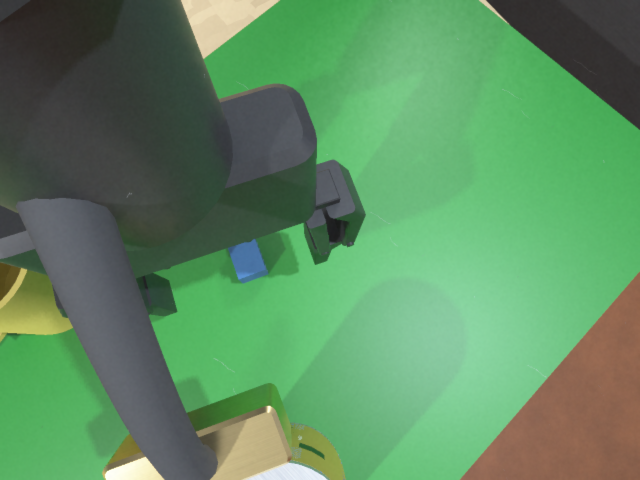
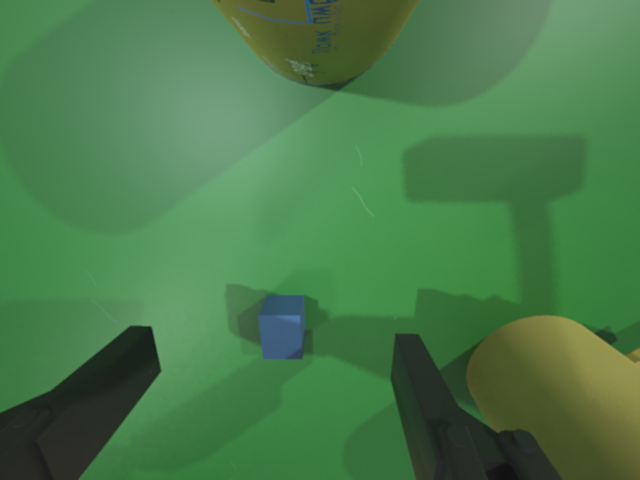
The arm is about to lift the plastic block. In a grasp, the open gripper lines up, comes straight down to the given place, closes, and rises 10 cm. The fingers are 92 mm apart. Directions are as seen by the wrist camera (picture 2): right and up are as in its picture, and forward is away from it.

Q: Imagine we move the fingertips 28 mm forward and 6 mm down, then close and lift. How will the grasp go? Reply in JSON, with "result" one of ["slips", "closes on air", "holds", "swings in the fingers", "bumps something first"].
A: {"result": "closes on air"}

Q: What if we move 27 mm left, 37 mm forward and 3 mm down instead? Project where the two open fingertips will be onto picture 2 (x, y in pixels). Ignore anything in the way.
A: [145, 327] and [320, 332]

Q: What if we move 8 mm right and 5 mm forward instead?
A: [184, 344] and [410, 352]
